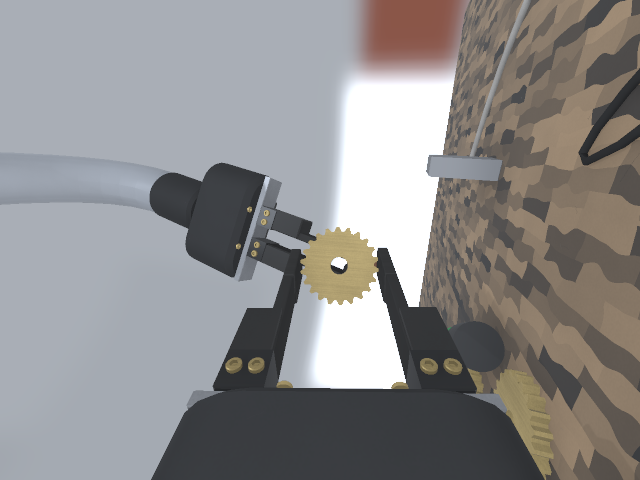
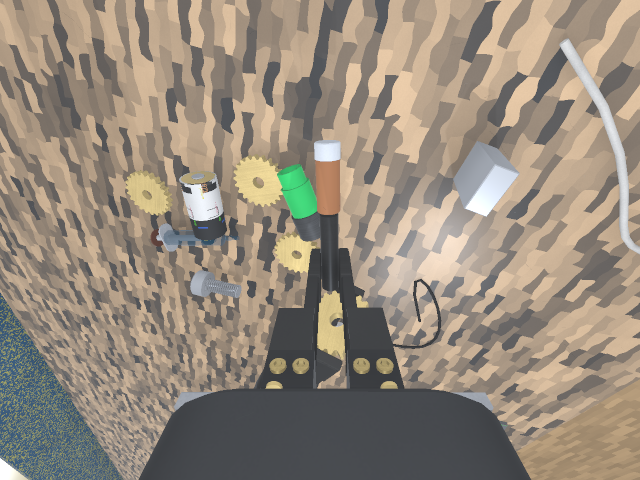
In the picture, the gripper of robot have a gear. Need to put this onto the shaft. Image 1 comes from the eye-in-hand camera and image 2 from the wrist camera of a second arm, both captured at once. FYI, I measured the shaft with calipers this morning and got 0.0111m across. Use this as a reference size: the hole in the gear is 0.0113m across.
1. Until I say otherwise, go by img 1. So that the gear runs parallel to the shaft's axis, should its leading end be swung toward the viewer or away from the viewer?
toward

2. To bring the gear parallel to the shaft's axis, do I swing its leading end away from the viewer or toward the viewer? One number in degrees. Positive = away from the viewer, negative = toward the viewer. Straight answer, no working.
-18
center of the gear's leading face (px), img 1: [339, 265]
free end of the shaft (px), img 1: [349, 270]
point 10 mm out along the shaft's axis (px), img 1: [345, 270]
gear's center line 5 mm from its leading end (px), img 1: [339, 265]
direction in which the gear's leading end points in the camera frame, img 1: [0.06, 0.09, 0.99]
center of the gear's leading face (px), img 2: [337, 319]
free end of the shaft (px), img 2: [330, 288]
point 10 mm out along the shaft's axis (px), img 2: [330, 300]
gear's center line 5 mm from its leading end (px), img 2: [338, 323]
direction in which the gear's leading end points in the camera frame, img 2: [-0.18, -0.73, -0.65]
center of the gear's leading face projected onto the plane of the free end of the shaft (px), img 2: [336, 289]
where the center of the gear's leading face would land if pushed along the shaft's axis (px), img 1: [349, 264]

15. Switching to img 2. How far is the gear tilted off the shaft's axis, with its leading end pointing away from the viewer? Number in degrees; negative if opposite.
-16
